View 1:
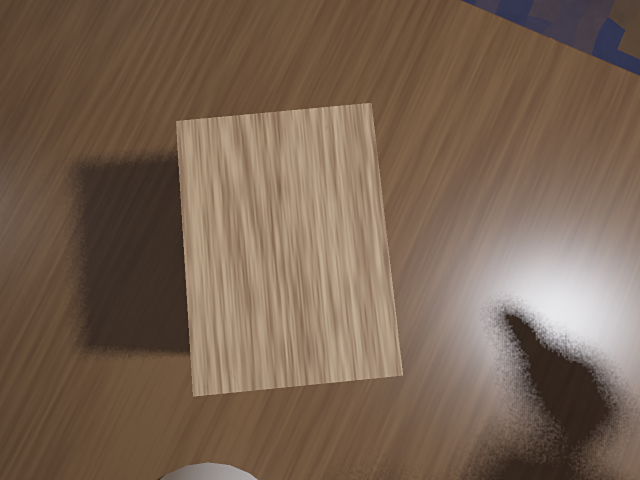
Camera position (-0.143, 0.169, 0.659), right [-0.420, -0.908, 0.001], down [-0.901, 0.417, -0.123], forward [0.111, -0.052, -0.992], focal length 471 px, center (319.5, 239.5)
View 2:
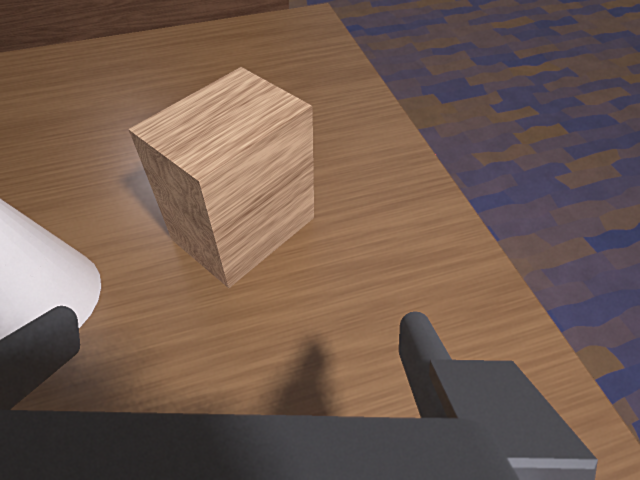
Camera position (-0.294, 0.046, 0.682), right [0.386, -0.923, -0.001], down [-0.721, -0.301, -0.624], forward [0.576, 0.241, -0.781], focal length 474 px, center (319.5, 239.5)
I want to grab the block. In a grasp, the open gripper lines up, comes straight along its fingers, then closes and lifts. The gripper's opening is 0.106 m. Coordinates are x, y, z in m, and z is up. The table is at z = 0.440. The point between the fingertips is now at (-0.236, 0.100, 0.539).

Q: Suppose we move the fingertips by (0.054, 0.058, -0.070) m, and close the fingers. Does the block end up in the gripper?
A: No

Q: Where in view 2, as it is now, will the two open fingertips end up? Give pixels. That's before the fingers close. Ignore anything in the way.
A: (113, 272) and (308, 275)
